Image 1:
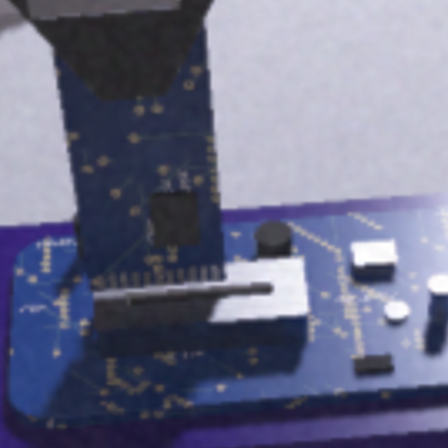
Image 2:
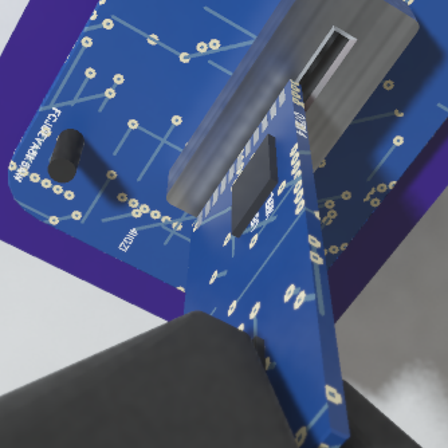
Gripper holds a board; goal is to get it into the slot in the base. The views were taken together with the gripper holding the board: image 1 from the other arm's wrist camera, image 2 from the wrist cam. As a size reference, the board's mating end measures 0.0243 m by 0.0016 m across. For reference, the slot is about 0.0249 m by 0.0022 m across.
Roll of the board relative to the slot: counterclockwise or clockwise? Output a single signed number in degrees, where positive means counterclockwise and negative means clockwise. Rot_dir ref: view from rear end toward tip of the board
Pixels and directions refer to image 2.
0.5
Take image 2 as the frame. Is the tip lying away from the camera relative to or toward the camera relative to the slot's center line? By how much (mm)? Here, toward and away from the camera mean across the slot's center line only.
4.6 mm away
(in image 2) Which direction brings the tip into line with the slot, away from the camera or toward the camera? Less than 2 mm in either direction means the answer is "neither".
toward
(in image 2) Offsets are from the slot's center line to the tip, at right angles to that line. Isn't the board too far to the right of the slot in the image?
No
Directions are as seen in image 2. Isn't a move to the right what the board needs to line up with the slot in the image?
Yes
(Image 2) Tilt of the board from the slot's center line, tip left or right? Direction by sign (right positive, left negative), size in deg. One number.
0.9
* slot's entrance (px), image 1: (200, 293)
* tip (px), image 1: (158, 284)
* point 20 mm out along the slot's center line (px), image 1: (191, 207)
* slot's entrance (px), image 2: (286, 116)
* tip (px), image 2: (244, 157)
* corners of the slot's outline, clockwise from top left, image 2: (335, 32), (350, 41), (242, 194), (228, 186)
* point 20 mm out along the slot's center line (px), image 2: (297, 191)
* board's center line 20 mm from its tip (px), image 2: (244, 236)
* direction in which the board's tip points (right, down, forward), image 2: [0.01, -0.47, 0.88]
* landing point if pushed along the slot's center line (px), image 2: (244, 152)
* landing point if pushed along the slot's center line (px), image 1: (159, 289)
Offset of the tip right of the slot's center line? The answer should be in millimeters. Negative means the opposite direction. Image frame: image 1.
-7.1
